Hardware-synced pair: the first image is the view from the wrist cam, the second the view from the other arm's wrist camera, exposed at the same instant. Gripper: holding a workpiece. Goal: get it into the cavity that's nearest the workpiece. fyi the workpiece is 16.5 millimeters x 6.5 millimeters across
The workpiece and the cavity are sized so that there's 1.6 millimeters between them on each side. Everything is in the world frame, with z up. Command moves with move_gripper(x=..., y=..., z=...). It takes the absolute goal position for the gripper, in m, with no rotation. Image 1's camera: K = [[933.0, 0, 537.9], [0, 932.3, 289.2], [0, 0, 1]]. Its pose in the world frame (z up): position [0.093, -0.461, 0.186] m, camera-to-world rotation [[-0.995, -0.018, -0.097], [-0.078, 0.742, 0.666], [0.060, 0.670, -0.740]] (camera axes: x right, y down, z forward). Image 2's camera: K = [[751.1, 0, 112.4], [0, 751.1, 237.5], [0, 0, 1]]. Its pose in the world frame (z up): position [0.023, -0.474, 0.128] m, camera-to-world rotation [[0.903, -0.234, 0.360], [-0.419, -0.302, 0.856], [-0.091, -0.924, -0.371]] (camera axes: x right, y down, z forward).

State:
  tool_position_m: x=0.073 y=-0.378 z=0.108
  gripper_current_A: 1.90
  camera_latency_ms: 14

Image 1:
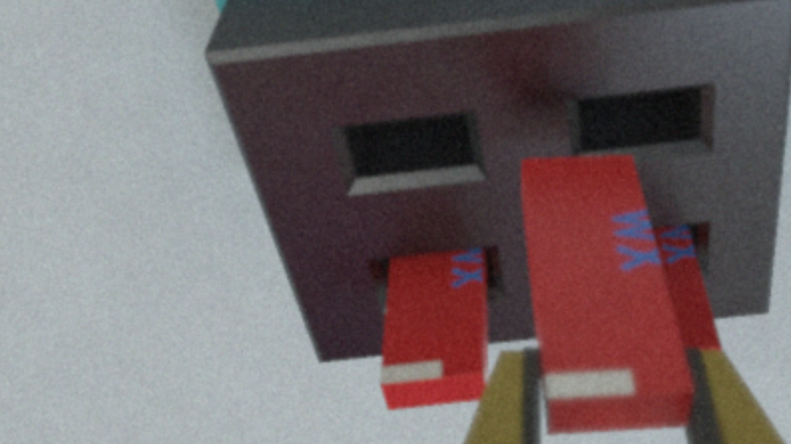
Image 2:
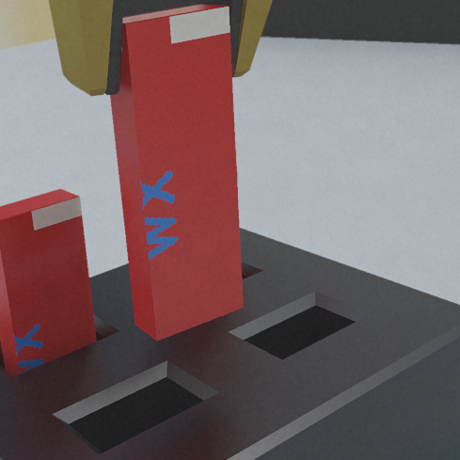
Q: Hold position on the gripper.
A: move_gripper(x=0.073, y=-0.378, z=0.108)
